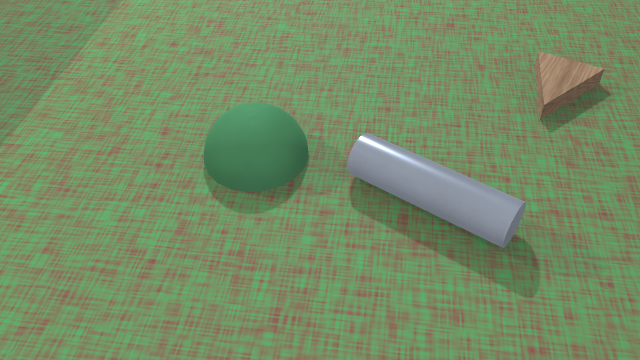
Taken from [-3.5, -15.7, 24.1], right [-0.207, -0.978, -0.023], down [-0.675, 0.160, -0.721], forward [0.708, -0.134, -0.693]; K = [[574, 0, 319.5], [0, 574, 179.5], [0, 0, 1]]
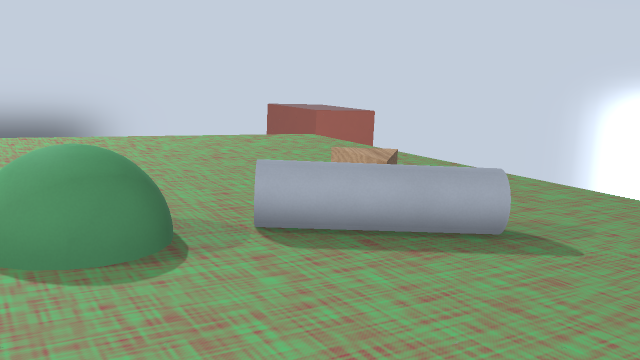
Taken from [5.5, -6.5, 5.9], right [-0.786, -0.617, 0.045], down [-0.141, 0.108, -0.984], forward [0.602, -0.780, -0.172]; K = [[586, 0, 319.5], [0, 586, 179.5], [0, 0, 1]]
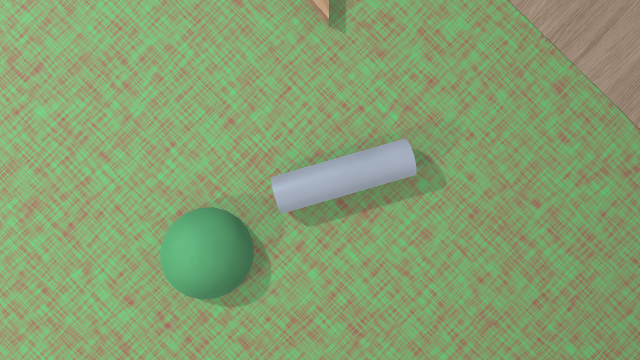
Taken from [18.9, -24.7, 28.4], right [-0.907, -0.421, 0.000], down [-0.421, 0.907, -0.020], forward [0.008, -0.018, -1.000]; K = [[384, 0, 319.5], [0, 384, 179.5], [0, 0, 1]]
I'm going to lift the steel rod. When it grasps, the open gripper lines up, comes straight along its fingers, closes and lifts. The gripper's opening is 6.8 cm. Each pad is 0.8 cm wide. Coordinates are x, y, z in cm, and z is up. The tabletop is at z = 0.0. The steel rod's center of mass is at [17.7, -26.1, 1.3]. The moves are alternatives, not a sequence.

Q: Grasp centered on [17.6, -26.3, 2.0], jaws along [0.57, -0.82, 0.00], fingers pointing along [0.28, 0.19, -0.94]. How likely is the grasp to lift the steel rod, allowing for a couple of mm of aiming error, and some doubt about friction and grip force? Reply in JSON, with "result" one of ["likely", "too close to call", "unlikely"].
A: {"result": "too close to call"}

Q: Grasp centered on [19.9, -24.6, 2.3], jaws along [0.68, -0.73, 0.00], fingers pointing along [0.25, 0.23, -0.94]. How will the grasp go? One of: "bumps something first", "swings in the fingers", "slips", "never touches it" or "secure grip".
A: slips

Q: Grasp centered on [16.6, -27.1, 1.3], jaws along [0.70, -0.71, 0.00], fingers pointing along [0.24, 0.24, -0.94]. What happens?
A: It's held firmly, and lifts cleanly.

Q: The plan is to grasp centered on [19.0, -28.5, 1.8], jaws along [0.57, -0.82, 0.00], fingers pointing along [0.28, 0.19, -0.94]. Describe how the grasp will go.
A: A finger hits the steel rod on the way in.

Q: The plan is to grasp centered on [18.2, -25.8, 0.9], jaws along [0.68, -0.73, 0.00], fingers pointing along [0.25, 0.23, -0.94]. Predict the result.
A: It's held firmly, and lifts cleanly.
